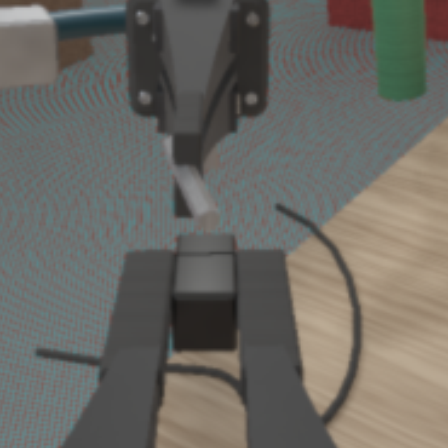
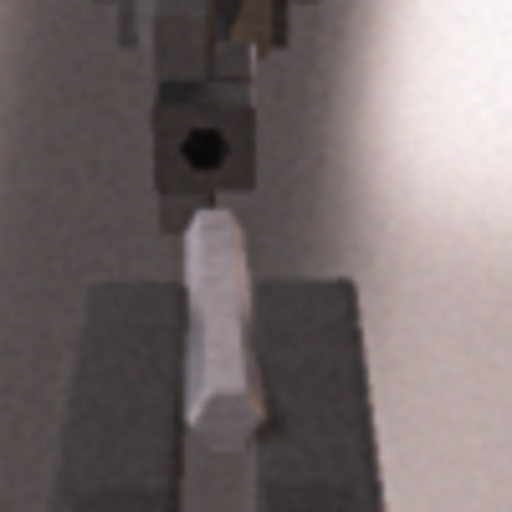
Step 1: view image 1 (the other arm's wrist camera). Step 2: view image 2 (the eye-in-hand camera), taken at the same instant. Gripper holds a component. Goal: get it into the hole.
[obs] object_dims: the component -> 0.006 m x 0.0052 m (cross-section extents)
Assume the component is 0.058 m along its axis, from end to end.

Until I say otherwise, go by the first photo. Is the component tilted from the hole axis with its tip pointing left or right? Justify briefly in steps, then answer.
Tip at [209, 220]
50 mm back along its center line: [176, 153]
If it were straight, that would be at [211, 146]
The difference has a component of 35.2 px left
At about 3.46 px/mm, that's 35.2 / 3.46 = 10.2 mm
Its back end leans asin(10.2 / 50) = 12° that way, so its tip points right
=> right
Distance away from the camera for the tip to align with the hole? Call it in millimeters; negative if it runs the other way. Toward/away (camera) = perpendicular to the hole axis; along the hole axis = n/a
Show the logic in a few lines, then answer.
The first photo: tip at [209, 220], hole at [206, 260]
The second photo: tip at [214, 231], hole at [204, 149]
Let g be the gap along the axis, d the offset away from the first photo's camera, and s the offset to the right in the first photo
s ≈ 0.4 mm
In the first photo it looks 9.3 mm out along the axis: 0.48 g - 0.88 d = 9.3
In the second photo it looks 1.5 mm across the axis (right is positive): 1.0 d + 0.1 s = 1.5
Solving: g = 22.1 mm, d = 1.5 mm
=> -1.5
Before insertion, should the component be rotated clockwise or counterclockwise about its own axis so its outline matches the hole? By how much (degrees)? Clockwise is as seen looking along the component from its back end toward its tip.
clockwise, 1 deg
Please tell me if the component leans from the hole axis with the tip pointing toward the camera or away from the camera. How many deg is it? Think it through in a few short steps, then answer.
Tip at [209, 220]
50 mm back along its center line: [176, 153]
If it were straight, that would be at [211, 146]
The difference has a component of 6.8 px away from the camera
At about 3.23 px/mm, that's 6.8 / 3.23 = 2.1 mm
Its back end leans asin(2.1 / 50) = 2° that way, so its tip points toward the camera
=> toward, 2 deg
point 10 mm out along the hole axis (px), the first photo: [207, 238]
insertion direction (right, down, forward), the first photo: [0.05, 0.37, -0.93]
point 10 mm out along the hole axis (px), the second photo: [203, 183]
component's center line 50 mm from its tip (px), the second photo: [224, 383]
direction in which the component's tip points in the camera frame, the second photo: [-0.13, -0.17, 0.98]
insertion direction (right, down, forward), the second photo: [-0.09, -0.37, 0.92]
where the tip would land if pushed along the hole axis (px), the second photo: [217, 151]
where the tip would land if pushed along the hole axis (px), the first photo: [208, 267]
